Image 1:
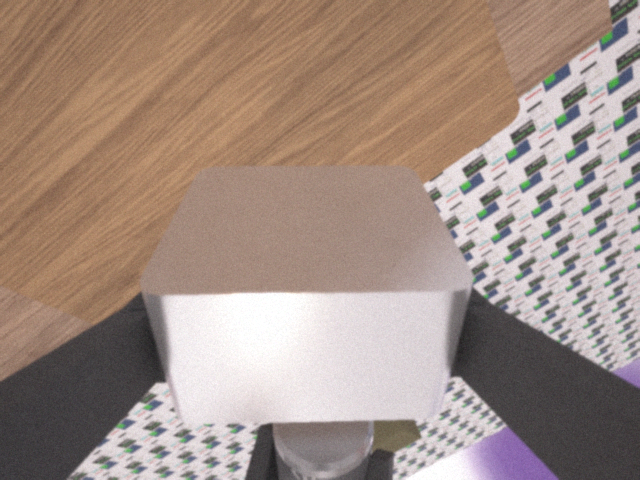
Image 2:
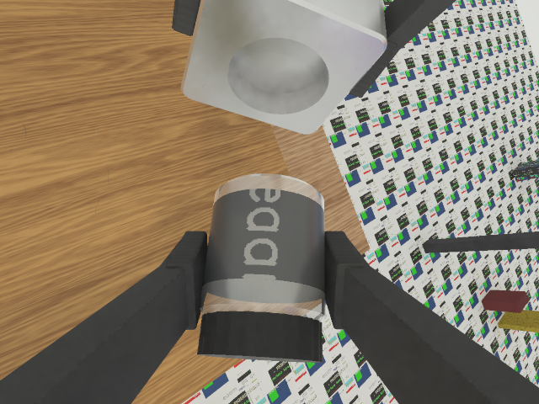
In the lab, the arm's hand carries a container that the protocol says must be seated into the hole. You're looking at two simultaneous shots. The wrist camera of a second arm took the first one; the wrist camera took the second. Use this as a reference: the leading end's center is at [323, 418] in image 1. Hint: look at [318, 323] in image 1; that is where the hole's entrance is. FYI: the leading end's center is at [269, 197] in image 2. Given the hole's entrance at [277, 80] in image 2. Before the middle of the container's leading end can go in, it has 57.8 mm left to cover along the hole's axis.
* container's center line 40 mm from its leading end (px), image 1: [324, 470]

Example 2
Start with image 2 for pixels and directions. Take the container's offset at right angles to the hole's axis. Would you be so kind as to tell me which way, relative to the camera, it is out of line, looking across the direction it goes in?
Away from the camera

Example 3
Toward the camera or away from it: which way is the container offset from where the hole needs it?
Away

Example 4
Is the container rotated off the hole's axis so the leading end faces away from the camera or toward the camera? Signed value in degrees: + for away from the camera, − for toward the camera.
-1

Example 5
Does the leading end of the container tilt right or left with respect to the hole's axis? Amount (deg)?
left, 1°
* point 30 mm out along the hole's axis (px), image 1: [318, 382]

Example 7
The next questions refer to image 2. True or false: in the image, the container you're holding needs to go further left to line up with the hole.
True

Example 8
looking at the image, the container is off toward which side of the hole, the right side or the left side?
the right side
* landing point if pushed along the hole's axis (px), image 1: [324, 315]
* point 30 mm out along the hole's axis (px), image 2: [273, 134]
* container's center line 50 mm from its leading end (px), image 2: [261, 331]
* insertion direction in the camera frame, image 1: [0.01, -0.85, -0.53]
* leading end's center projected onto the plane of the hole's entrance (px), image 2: [278, 87]
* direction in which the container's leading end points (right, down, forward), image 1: [-0.02, -0.84, -0.54]

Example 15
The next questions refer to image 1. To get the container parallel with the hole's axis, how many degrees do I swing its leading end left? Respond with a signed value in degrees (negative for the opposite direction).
-1
